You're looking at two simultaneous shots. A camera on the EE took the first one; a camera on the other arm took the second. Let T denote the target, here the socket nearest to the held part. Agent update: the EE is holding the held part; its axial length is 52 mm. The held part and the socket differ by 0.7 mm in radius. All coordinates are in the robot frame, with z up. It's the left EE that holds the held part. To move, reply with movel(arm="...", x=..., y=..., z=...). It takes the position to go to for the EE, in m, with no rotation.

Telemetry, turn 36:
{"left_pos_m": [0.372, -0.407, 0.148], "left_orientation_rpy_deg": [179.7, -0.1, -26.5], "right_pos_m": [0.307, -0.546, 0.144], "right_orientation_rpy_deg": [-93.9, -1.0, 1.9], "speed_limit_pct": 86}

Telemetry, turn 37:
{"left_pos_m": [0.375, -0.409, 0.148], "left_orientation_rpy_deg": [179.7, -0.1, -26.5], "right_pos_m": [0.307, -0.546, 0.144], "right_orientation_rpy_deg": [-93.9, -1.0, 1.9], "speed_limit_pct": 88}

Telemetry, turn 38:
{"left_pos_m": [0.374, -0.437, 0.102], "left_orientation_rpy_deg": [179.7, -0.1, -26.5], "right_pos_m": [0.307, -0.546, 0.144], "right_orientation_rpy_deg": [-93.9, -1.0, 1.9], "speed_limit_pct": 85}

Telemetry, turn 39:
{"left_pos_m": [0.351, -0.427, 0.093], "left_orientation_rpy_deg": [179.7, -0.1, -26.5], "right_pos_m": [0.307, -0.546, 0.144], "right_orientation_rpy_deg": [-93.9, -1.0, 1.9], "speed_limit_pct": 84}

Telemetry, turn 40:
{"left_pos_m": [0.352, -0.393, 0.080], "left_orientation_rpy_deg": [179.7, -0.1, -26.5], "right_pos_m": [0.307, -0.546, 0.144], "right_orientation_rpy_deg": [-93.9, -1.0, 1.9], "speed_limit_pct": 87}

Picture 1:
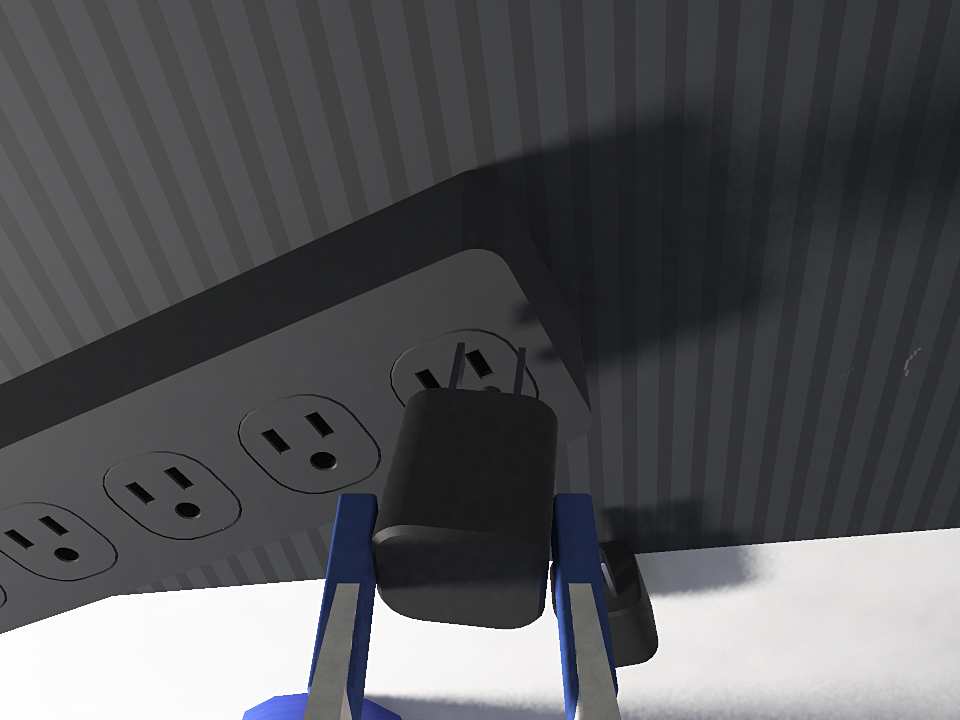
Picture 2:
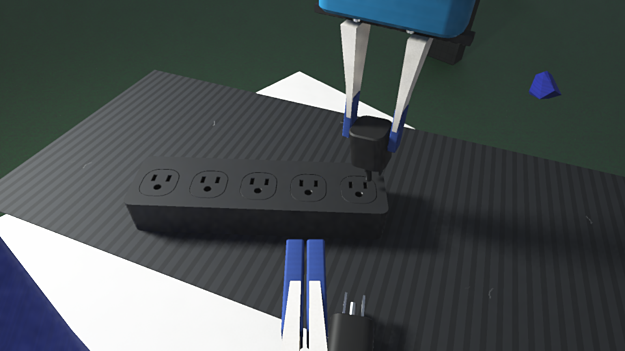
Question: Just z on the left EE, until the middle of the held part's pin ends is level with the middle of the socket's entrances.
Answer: movel(arm="left", x=0.352, y=-0.393, z=0.072)
